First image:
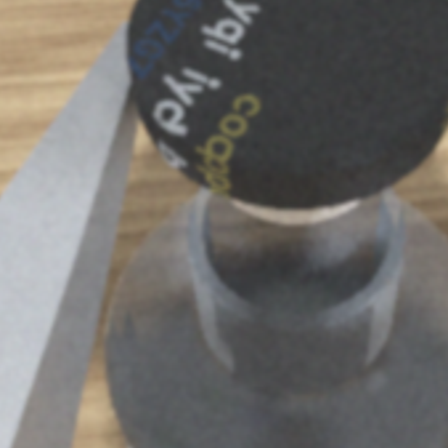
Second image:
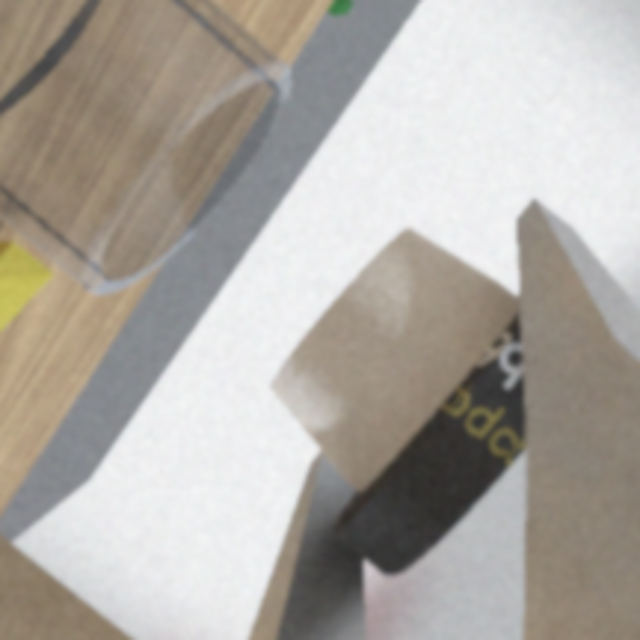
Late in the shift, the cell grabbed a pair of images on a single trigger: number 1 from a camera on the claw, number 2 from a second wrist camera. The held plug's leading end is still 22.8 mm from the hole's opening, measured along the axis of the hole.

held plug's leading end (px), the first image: [295, 144]
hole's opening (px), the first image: [296, 224]
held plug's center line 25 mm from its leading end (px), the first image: [296, 31]
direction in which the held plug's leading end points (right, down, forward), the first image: [0.00, 0.66, 0.76]
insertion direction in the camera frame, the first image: [0.00, 0.66, 0.76]
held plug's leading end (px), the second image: [340, 308]
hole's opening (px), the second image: [194, 183]
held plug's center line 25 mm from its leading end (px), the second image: [492, 439]
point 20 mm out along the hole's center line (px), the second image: [322, 293]
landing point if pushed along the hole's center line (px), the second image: [194, 182]
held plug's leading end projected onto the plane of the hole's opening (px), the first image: [295, 224]
